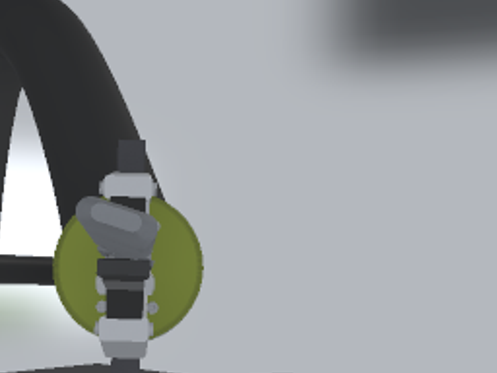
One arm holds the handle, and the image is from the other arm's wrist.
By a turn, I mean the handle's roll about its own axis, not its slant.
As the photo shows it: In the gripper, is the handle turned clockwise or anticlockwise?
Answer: clockwise
